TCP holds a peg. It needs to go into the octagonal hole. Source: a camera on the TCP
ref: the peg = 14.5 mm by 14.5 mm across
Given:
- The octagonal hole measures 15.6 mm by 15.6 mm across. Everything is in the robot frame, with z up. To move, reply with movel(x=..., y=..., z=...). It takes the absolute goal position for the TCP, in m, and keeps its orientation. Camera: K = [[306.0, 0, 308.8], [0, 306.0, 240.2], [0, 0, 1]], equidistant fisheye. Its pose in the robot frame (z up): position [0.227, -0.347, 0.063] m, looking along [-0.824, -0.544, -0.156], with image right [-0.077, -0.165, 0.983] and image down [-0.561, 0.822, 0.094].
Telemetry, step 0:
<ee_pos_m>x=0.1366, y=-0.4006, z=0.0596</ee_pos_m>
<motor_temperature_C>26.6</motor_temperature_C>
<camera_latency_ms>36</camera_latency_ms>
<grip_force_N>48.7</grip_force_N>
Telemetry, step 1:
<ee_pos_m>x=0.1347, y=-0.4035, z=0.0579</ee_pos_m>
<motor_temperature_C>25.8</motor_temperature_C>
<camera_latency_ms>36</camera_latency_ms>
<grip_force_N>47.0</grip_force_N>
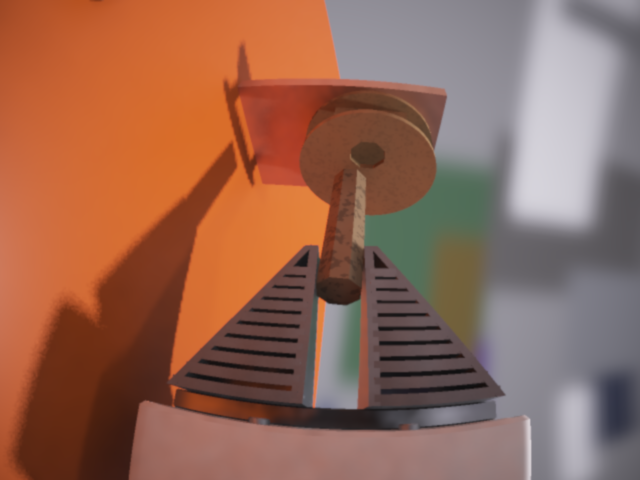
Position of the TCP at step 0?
x=0.1366, y=-0.4006, z=0.0596

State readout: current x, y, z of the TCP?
x=0.1347, y=-0.4035, z=0.0579

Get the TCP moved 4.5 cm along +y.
movel(x=0.1347, y=-0.3585, z=0.0579)

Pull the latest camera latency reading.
36 ms

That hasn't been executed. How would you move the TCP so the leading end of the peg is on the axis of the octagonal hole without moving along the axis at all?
movel(x=0.1454, y=-0.4035, z=0.0652)
